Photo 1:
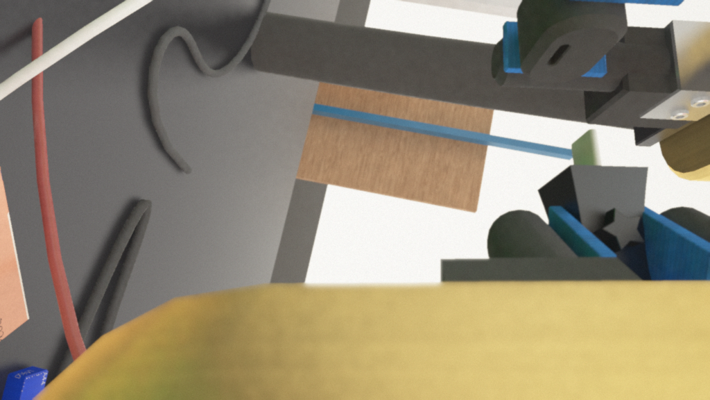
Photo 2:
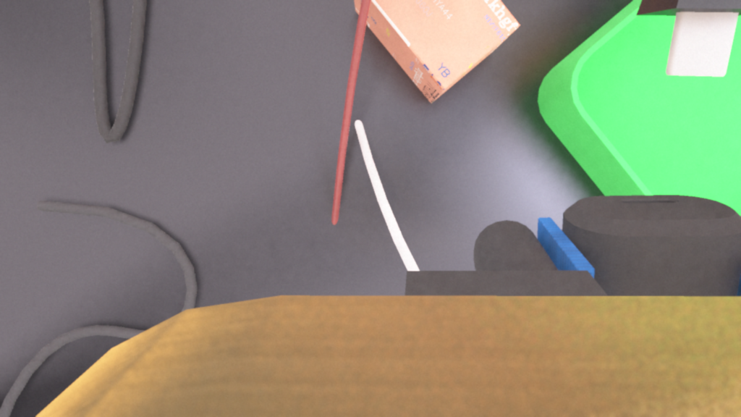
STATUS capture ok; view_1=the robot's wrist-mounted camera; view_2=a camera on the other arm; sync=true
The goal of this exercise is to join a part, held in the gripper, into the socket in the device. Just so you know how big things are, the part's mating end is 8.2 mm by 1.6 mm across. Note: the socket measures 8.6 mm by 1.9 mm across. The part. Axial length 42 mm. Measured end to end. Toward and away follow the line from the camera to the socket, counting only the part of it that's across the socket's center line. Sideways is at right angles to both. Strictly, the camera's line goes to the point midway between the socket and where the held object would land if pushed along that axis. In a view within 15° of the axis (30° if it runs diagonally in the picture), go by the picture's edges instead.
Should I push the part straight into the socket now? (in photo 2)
Not yet. Swing the part's rear end 3° to the left, pivoting on its leading end. Shift the part 4.1 mm to the left. Then guide it straight in.

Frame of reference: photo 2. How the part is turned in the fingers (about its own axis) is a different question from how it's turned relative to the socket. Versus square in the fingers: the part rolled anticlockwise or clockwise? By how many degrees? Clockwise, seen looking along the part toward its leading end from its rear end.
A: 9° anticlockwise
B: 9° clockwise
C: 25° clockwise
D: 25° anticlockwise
B
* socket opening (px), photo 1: (557, 56)
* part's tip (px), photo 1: (583, 137)
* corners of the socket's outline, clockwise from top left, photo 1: (561, 45), (571, 45), (553, 66), (545, 65)
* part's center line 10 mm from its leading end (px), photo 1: (589, 185)
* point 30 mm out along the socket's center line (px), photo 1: (570, 192)
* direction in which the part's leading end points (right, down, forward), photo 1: [0.01, -0.96, 0.29]
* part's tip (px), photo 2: (694, 75)
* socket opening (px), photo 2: (648, 200)
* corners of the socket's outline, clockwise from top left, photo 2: (619, 199), (673, 198), (678, 201), (623, 202)
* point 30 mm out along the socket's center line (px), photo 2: (672, 3)
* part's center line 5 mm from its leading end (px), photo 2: (701, 40)
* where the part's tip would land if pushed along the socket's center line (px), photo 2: (677, 203)
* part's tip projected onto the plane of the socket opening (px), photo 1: (573, 46)
